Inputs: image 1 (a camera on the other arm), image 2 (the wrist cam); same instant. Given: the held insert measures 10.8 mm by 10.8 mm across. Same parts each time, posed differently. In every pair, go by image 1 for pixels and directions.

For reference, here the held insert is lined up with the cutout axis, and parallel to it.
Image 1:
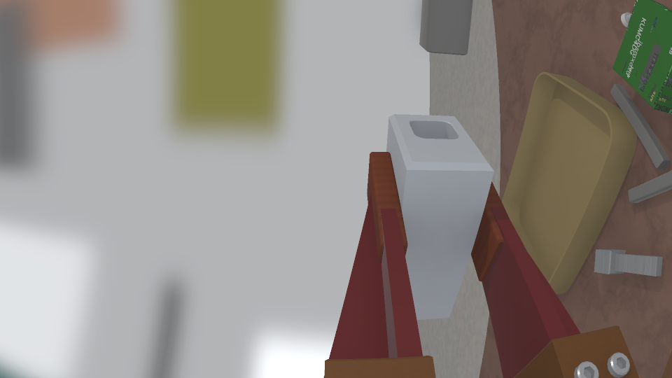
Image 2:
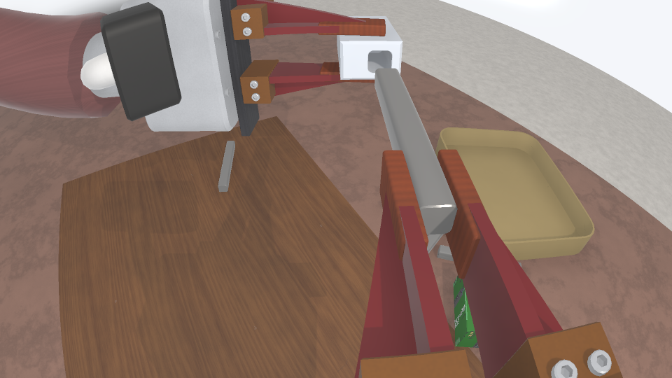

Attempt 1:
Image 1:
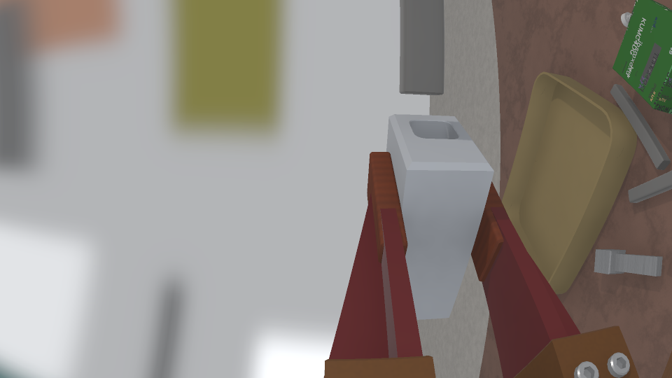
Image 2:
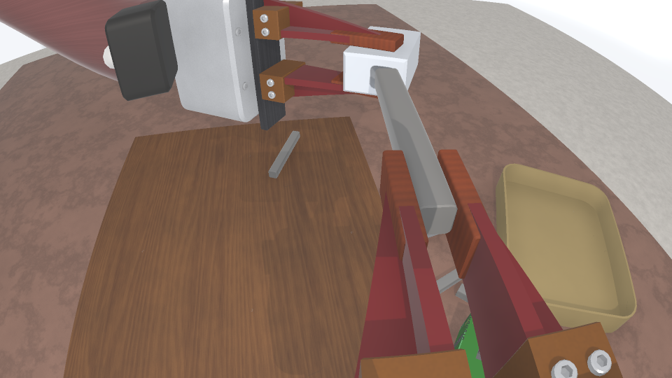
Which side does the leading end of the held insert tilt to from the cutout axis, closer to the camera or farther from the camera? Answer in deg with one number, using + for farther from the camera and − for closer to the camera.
-20
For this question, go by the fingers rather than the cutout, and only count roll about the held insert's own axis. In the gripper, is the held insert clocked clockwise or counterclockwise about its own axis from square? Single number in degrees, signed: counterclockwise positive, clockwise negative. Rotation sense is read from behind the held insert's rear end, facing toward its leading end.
0
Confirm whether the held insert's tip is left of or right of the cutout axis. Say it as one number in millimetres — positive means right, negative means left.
-4.6
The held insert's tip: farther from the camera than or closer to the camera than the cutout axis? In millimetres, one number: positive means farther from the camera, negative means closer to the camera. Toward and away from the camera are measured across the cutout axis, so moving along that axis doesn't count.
+2.5
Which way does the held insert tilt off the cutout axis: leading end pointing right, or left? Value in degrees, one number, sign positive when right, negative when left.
+5
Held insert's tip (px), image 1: [421, 94]

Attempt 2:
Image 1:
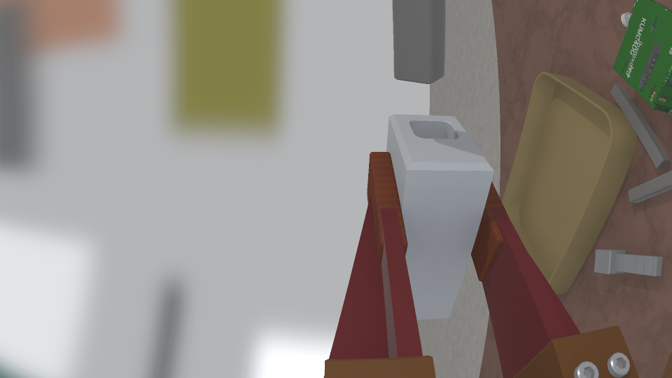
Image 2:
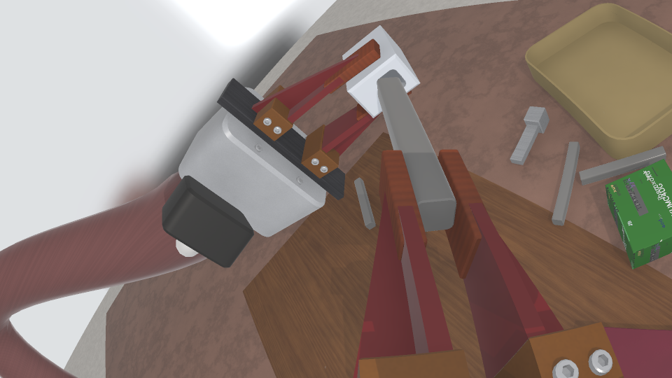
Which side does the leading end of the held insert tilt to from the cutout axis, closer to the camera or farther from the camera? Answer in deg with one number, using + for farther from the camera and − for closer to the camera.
-1
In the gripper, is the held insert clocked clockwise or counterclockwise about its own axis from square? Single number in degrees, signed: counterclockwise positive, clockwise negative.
+5
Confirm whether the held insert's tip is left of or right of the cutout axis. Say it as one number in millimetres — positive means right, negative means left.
-5.3
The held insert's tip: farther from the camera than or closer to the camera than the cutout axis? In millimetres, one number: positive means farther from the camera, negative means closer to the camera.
-1.7
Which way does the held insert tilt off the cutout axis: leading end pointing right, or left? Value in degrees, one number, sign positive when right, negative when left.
+4
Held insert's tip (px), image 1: [419, 77]

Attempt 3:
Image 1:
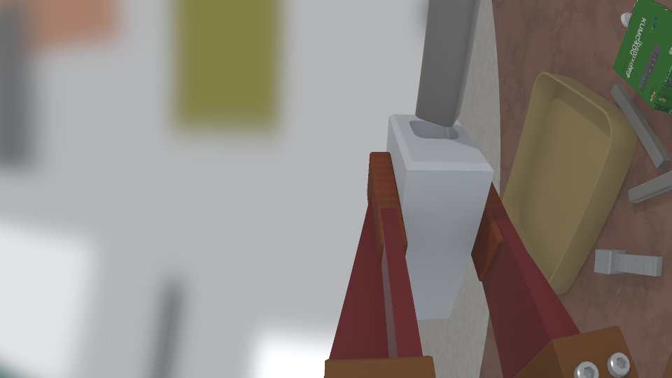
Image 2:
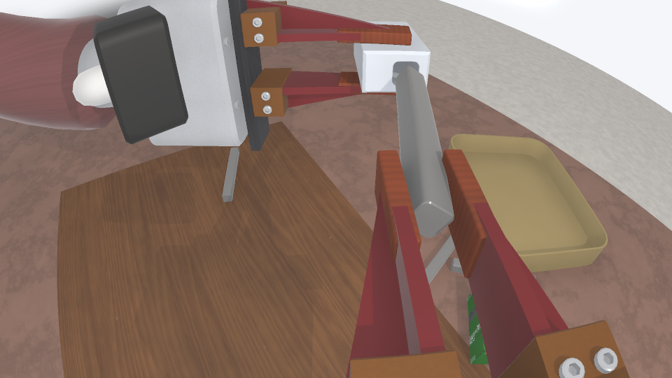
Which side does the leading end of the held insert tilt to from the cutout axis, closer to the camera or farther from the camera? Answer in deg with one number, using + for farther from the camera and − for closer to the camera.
+7
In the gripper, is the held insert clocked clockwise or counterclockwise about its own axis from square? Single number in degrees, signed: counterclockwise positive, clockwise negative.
-32
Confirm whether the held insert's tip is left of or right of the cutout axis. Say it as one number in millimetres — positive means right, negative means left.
+0.6
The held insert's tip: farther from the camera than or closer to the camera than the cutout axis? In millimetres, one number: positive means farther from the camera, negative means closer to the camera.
+1.4
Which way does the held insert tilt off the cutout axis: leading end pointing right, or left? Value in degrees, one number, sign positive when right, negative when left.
-3
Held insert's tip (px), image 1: [437, 114]

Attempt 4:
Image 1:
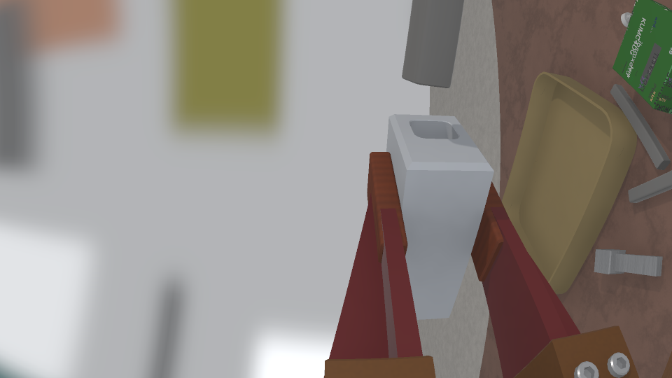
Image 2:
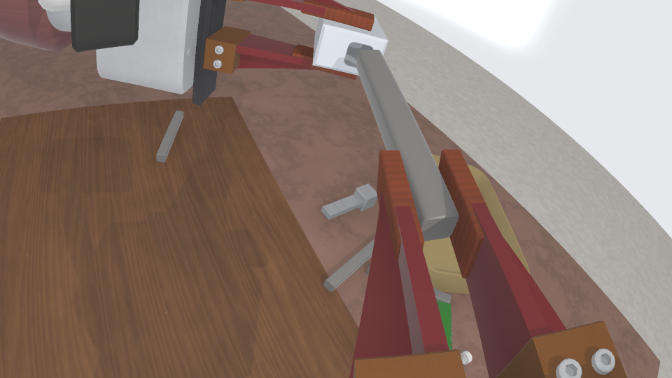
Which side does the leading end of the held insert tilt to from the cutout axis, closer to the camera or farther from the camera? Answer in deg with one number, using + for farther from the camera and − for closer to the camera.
-10
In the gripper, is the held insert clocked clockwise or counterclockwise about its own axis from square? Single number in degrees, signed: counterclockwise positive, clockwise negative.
0
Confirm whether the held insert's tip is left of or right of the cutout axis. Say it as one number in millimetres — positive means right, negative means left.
-3.7
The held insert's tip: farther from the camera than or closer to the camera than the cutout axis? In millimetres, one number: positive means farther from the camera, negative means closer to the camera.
+1.6
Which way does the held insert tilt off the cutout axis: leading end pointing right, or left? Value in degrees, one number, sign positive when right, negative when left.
-4
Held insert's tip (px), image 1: [425, 83]
